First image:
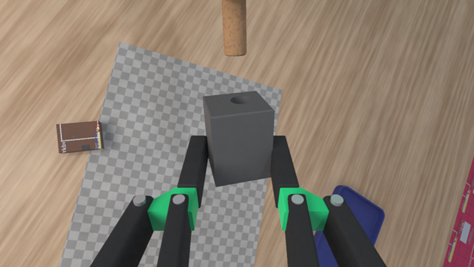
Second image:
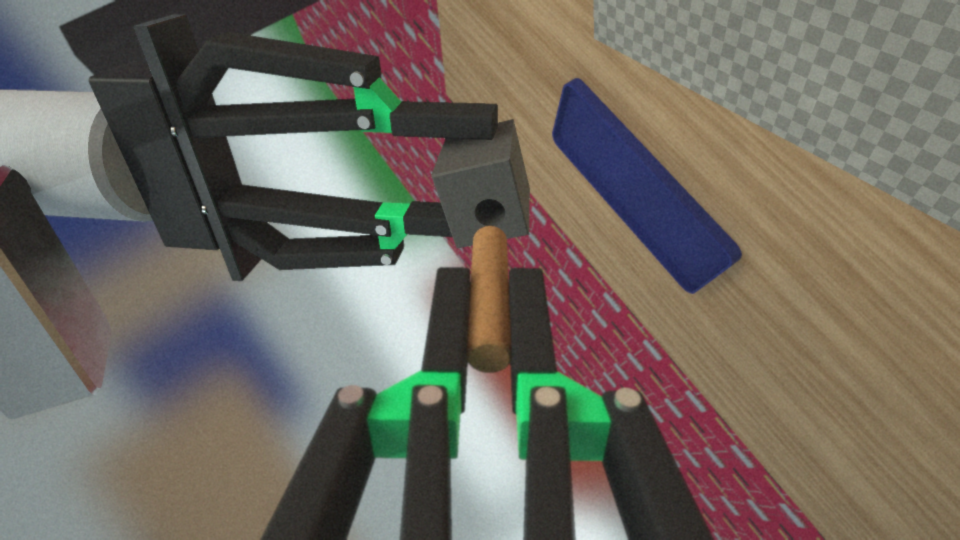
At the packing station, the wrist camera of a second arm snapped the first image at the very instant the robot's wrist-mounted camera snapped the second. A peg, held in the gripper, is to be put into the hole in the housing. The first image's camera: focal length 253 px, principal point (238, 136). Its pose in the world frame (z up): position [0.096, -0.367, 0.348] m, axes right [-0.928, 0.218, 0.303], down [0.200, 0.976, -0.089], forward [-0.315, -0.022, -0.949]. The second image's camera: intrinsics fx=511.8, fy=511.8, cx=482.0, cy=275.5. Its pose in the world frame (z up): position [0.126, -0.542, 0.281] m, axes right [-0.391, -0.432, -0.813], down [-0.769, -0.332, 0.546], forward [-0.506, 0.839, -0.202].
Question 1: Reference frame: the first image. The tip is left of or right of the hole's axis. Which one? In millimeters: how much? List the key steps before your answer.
Tip at (235, 54), hole at (241, 100)
Gap along the axis ≈ 21.5 mm
Pushed straight in, it lands at (236, 98)
Its miss has a component of 4.5 px left
Scale that way ≈ 2.0 px/mm
Offset = 4.5 / 2.0 = 2.2 mm
Answer: left, 2.2 mm
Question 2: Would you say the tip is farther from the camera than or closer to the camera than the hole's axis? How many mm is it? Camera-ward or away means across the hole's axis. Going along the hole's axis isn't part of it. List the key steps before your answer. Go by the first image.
The first image: tip at (235, 54), hole at (241, 100)
The second image: tip at (490, 239), hole at (490, 213)
Let g be the gap along the axis, d the offset away from the first image's camera, and s the offset to the right in the first image
s ≈ -2.2 mm
In the first image it looks 20.5 mm out along the axis: 0.93 g + 0.37 d = 20.5
In the second image it looks 1.2 mm across the axis (right is positive): 0.99 d + 0.14 s = 1.2
Solving: g = 21.4 mm, d = 1.5 mm
Answer: farther, 1.5 mm
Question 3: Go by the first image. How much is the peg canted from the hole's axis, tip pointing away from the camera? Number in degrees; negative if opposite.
-4
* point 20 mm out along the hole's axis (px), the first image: (240, 58)
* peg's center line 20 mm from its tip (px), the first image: (234, 5)
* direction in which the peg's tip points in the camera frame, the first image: [0.03, 0.90, 0.44]
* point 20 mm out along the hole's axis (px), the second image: (485, 243)
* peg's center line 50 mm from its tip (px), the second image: (489, 351)
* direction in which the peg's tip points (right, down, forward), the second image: [0.02, -0.57, 0.82]
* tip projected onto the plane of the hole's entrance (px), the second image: (494, 207)
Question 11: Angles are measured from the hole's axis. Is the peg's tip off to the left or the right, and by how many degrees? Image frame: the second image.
The left, 4°
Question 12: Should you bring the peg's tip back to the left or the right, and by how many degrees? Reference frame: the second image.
The right, 4°
